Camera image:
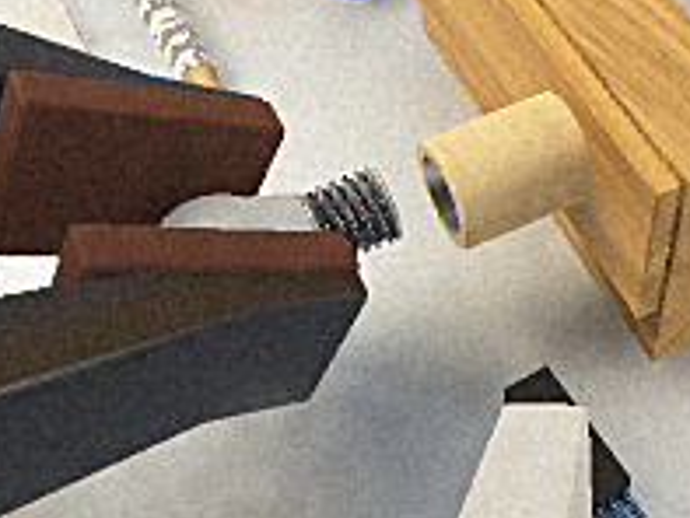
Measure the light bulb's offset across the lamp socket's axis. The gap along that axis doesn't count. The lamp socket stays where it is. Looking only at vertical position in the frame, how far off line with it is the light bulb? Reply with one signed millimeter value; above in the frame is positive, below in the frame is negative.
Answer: +2.3 mm
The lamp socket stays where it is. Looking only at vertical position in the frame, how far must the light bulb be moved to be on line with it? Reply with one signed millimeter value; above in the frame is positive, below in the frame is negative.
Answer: -2.3 mm
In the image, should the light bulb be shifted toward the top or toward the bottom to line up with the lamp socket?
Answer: Toward the bottom
